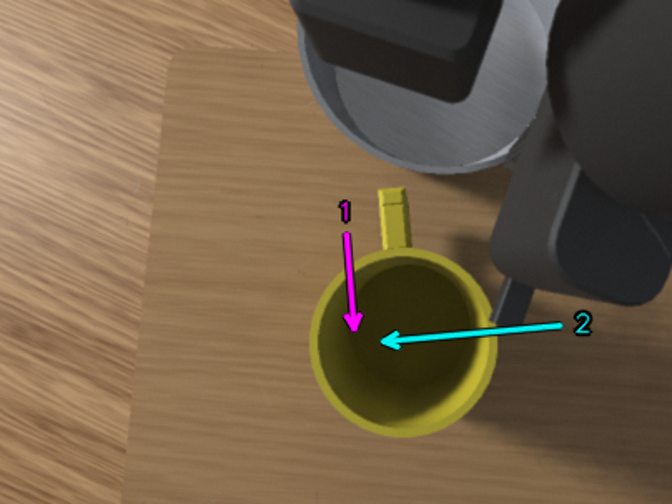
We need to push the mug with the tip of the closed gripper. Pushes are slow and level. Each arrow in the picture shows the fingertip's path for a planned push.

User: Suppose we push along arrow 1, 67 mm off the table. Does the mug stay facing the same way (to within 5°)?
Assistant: No.
